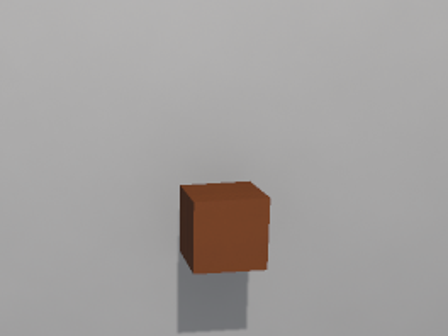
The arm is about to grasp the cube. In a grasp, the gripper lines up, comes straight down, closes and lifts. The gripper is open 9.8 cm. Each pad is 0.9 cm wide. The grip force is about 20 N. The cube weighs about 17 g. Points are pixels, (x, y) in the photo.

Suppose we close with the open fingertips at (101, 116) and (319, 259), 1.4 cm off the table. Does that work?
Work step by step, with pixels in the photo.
Way in: clear.
The fingers overlap it by 1.3 cm from their tips.
They meet a corner or a slope.
That's too steep for friction to hold.
Answer: No.
